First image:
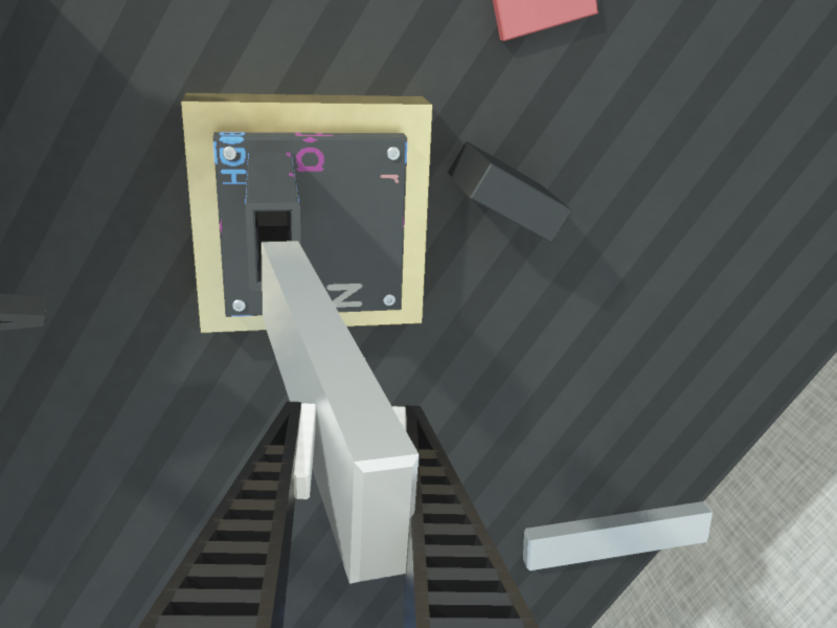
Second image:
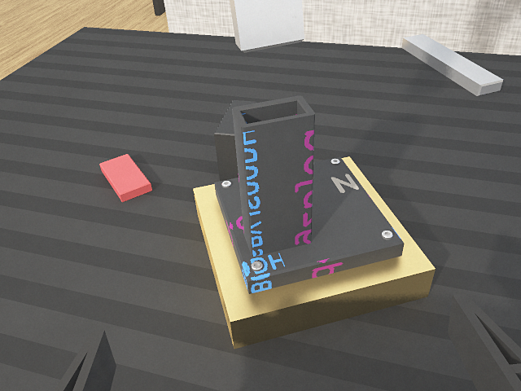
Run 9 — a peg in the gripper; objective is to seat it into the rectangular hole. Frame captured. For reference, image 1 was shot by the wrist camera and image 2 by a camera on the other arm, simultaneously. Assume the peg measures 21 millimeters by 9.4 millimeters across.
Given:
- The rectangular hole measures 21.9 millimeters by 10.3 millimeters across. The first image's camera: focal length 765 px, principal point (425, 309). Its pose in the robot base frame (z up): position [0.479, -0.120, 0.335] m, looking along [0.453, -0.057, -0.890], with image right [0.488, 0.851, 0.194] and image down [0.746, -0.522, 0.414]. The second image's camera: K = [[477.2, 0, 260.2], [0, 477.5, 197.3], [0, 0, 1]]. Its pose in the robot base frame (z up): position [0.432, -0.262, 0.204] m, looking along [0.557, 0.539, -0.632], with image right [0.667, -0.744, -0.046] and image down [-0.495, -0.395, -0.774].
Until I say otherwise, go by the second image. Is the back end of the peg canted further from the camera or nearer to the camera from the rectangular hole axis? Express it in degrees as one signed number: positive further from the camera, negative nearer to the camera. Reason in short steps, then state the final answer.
Leading end at (269, 44)
10 mm back along its center line: (266, 13)
If it were straight, that would be at (268, 13)
The difference has a component of 1.1 px further from the camera
At about 1.05 px/mm, that's 1.1 / 1.05 = 1.0 mm
Its back end leans asin(1.0 / 10) = 6° that way, so its leading end points nearer to the camera
Final answer: 6
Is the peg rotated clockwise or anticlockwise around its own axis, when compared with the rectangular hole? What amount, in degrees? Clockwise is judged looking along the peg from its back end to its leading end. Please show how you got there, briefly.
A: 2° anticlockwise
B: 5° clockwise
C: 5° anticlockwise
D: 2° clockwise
Across its leading end, its midline runs from (242, 49) to (297, 39)
Matched to the rectangular hole, that would run from (242, 50) to (296, 39)
So it's rolled about 2° clockwise
Final answer: D
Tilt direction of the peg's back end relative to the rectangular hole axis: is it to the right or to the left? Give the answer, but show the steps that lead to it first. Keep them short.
Leading end at (269, 44)
10 mm back along its center line: (266, 13)
If it were straight, that would be at (268, 13)
The difference has a component of 2.3 px to the left
At about 3.15 px/mm, that's 2.3 / 3.15 = 0.7 mm
Its back end leans asin(0.7 / 10) = 4° that way, so its leading end points to the right
Final answer: Left
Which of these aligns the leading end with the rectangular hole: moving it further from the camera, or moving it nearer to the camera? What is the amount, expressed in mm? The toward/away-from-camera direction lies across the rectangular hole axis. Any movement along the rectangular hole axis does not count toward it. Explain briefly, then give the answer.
The second image: leading end at (269, 44), rectangular hole at (272, 110)
The first image: leading end at (279, 278), rectangular hole at (274, 247)
Let g be the gap along the axis, d the offset away from the second image's camera, and s the offset to the right in the second image
s ≈ -0.2 mm
In the second image it looks 21.4 mm out along the axis: 0.88 g + 0.48 d = 21.4
In the first image it looks 0.9 mm across the axis (right is positive): 0.96 d - 0.28 s = 0.9
Solving: g = 23.8 mm, d = 0.9 mm
Final answer: 0.9 mm nearer
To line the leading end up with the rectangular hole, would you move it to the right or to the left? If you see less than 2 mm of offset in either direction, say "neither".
neither
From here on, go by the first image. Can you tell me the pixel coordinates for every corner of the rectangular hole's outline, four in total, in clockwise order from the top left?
(254, 211), (291, 211), (293, 281), (258, 282)
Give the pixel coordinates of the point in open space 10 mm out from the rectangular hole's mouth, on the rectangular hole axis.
(275, 259)
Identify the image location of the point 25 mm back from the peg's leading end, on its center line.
(294, 313)
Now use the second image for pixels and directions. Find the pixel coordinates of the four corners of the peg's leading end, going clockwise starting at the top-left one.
(240, 47), (294, 37), (300, 42), (244, 52)
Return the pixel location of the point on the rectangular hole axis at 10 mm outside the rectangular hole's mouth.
(272, 85)
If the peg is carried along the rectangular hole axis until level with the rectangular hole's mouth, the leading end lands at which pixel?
(272, 109)
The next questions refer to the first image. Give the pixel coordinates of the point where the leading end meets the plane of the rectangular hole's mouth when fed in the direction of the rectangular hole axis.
(277, 247)
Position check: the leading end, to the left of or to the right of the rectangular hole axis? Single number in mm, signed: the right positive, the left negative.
0.9
